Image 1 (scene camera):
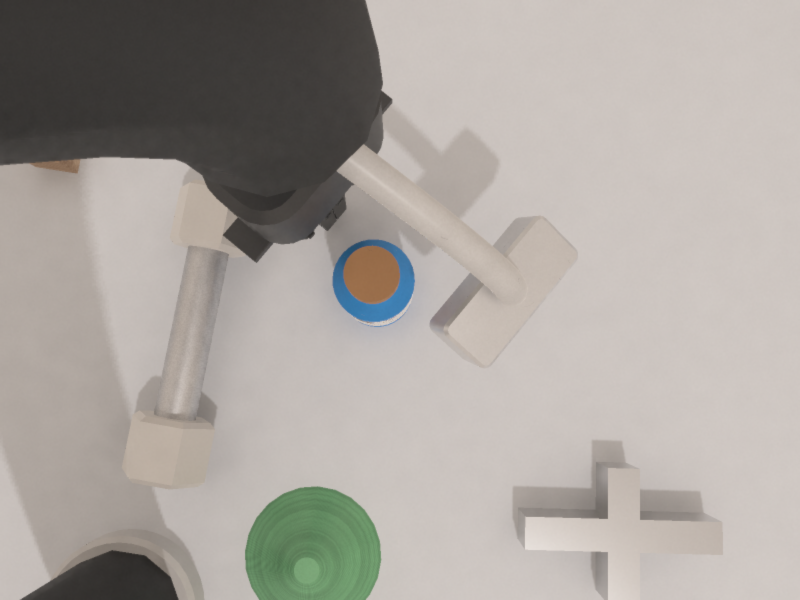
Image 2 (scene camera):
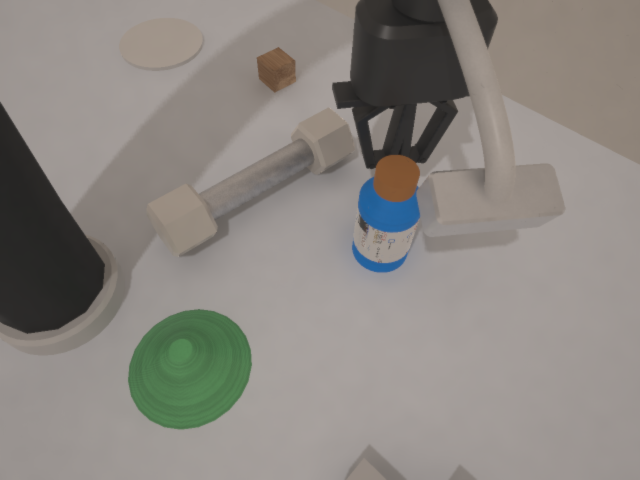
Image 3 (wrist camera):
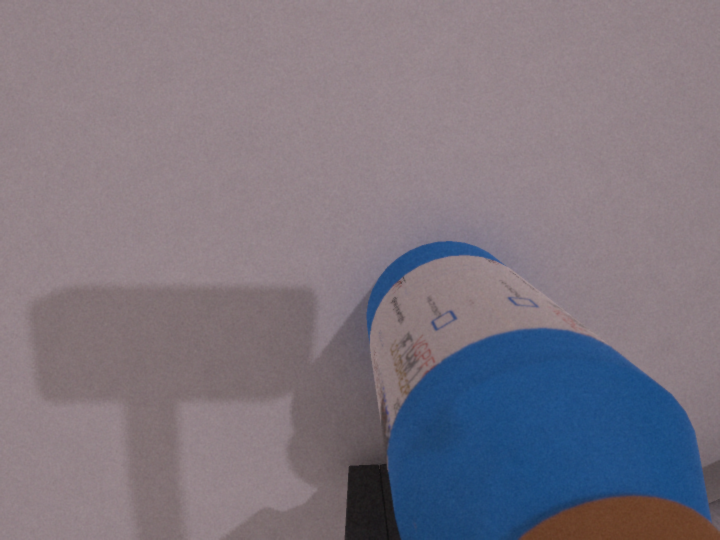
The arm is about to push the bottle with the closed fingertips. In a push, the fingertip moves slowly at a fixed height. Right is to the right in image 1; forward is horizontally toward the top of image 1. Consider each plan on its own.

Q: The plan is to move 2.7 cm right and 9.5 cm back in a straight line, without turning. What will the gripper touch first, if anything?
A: The bottle

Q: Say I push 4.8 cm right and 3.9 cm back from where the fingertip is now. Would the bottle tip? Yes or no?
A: No

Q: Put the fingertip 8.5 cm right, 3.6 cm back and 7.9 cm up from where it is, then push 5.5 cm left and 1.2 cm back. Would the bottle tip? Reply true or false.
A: true

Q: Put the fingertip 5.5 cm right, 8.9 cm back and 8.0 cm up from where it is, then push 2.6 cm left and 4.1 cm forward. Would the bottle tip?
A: Yes

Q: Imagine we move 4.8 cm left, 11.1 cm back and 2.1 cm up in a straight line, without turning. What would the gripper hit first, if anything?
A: Nothing

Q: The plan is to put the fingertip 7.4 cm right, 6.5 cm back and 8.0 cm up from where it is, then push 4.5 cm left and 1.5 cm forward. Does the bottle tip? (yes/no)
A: yes

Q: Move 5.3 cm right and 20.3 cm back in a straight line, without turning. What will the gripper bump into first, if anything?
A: The bottle

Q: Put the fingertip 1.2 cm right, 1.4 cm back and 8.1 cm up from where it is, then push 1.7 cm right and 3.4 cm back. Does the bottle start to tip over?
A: Yes.

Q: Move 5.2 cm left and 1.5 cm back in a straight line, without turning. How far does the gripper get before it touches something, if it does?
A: About 3.6 cm
